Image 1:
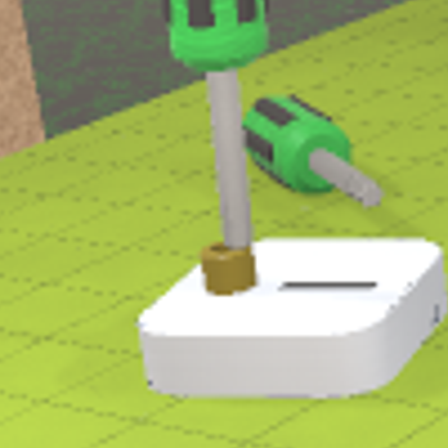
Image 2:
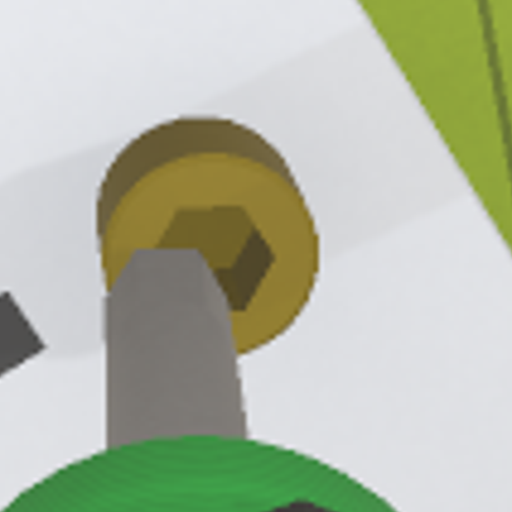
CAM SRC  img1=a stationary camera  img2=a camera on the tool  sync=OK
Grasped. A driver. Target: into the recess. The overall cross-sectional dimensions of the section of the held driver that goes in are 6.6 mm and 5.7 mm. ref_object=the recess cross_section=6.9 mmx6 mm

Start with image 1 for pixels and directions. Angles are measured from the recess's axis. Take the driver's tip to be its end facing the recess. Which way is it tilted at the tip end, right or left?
left
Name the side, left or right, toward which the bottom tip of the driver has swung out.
left
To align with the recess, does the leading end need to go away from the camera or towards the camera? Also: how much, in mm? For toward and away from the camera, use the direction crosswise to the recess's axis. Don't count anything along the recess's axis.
away, 1 mm
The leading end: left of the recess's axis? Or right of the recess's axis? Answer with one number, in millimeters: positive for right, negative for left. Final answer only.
3
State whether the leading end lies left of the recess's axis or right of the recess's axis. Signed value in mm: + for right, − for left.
3
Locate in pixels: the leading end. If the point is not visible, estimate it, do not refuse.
(238, 245)
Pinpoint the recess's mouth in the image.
(225, 247)
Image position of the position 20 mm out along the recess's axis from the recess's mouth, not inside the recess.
(212, 159)
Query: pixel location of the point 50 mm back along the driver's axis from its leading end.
(216, 17)
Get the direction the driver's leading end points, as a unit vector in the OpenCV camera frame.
[0.06, 0.91, 0.42]
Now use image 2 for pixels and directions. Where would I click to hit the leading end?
(166, 296)
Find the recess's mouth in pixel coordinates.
(211, 260)
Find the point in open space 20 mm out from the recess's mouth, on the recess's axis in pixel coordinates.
(247, 386)
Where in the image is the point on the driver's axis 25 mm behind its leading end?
(180, 484)
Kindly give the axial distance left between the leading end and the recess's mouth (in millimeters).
0 mm
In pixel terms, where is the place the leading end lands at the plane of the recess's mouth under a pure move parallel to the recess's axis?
(165, 293)
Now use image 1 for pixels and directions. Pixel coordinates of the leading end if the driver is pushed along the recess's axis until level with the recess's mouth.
(239, 247)
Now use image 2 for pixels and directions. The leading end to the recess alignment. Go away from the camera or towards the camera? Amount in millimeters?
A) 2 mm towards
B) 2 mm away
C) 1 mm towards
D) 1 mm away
C
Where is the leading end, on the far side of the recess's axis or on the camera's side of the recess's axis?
far side
